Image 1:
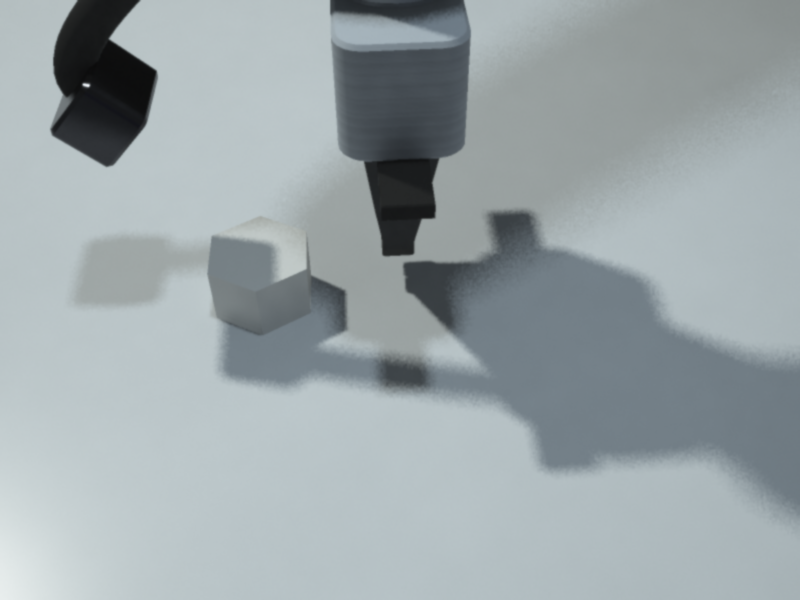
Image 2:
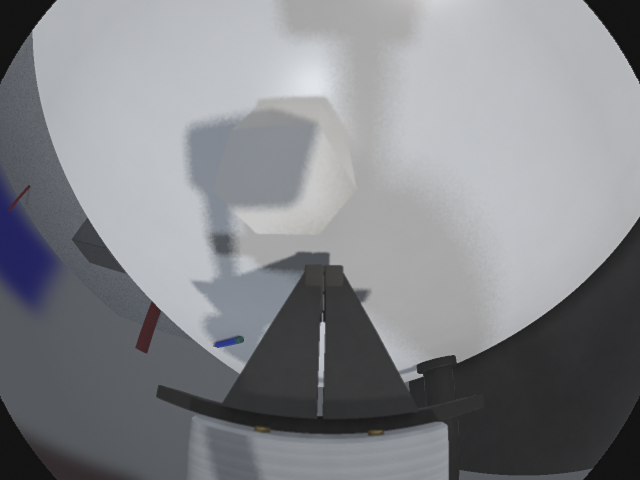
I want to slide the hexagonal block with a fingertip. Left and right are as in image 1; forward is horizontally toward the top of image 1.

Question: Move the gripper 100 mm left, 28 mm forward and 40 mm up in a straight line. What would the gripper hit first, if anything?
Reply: Nothing
